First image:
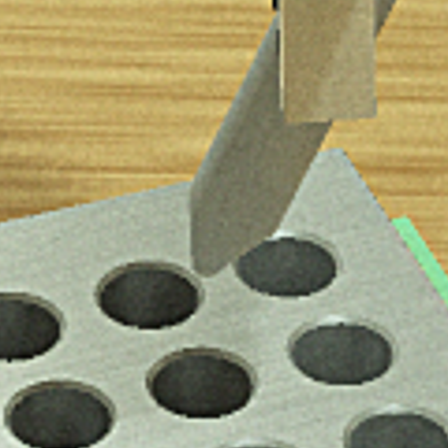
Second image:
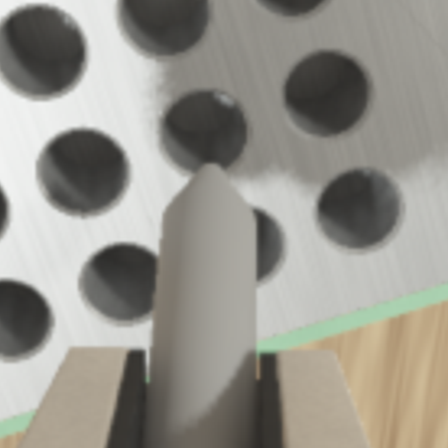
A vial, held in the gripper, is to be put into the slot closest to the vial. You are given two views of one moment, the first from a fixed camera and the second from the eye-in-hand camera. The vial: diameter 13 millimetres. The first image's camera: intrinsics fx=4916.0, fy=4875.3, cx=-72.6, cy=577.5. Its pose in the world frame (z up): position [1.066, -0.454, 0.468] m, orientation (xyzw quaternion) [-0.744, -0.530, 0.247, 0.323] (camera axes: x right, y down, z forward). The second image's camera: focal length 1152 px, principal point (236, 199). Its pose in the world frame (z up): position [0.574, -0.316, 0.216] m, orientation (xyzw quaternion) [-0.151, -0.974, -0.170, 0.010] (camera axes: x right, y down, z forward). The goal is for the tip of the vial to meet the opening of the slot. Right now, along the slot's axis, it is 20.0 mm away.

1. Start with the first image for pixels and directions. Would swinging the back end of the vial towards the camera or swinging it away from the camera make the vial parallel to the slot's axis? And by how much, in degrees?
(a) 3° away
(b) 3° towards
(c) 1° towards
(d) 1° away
a
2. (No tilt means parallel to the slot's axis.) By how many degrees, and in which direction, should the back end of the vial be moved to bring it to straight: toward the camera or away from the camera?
3°, away from the camera
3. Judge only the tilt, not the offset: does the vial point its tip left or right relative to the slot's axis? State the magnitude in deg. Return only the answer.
20° left
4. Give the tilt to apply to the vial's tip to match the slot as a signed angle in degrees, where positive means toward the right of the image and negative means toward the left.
+20°
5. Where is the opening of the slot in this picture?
(202, 382)
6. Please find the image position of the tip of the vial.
(203, 268)
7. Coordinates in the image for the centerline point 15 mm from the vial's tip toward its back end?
(243, 189)
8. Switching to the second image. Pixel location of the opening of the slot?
(204, 134)
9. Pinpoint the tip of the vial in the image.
(210, 172)
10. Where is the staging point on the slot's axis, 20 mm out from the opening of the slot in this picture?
(210, 173)
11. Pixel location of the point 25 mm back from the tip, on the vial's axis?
(205, 291)
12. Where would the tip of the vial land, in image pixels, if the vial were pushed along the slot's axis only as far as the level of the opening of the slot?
(204, 133)
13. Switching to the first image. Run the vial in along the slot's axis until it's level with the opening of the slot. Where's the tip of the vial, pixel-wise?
(201, 382)
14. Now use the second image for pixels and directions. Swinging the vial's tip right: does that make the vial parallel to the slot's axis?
no
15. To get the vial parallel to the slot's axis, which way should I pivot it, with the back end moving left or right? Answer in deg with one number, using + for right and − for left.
7
